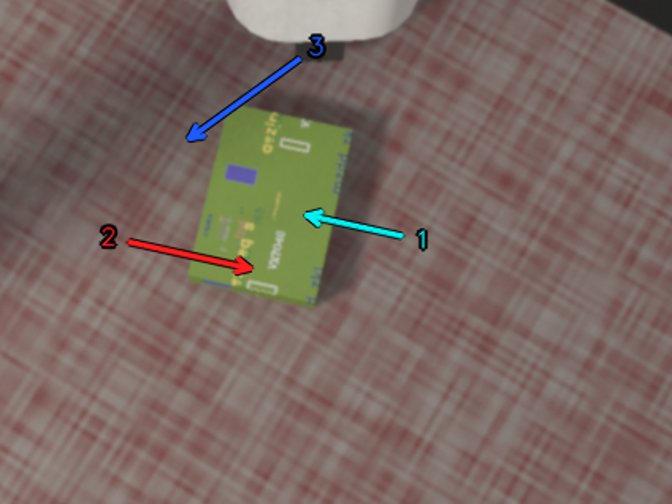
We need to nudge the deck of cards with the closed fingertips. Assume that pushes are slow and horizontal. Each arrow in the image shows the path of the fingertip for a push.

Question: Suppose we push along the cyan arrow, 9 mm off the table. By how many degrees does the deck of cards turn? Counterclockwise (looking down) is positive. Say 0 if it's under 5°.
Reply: 0
